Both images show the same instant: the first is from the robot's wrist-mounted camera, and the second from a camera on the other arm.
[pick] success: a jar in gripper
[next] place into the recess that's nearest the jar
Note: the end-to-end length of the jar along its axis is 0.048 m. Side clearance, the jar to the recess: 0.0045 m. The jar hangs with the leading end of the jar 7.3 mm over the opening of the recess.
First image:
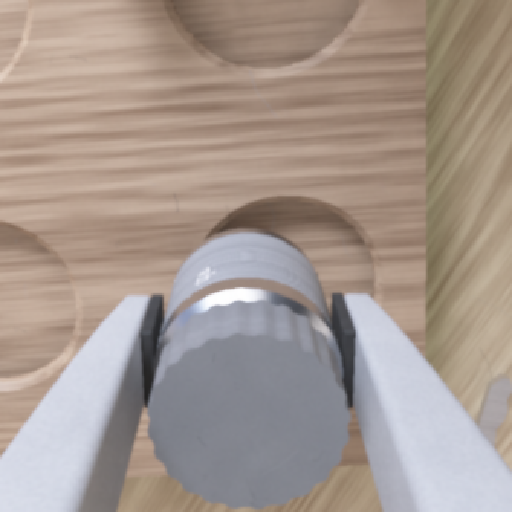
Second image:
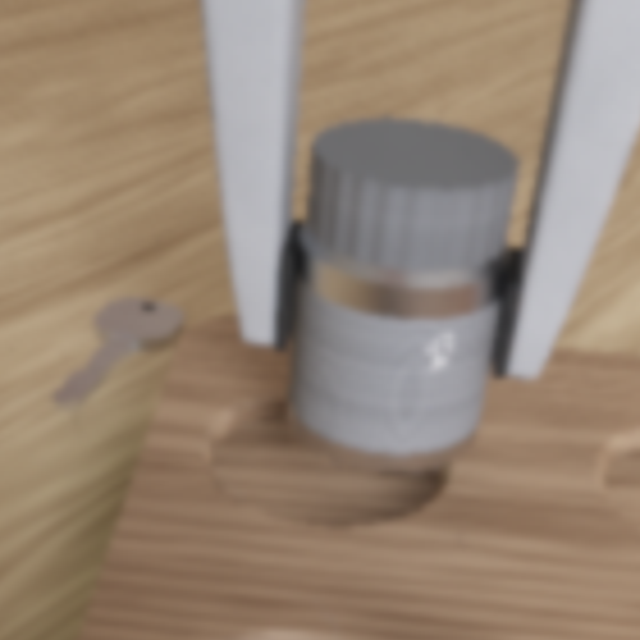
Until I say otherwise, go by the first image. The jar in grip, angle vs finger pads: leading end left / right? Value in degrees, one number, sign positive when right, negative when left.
0
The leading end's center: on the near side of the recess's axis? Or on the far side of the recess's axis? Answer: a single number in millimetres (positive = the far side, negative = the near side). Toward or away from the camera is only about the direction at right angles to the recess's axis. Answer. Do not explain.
-2
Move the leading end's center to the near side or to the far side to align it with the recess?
Far side
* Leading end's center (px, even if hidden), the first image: [247, 295]
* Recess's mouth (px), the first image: [286, 288]
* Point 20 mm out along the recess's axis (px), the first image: [292, 327]
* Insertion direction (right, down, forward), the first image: [0.03, -0.28, 0.96]
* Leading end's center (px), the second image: [381, 428]
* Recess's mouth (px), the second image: [326, 451]
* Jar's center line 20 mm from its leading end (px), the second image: [394, 323]
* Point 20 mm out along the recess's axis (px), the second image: [335, 351]
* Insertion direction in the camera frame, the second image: [-0.07, 0.79, 0.61]
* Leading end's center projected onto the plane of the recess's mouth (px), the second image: [376, 463]
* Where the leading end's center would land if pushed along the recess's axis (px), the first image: [246, 282]
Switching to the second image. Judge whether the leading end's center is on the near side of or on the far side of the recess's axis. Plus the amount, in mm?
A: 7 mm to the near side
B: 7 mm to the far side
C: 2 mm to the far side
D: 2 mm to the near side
D
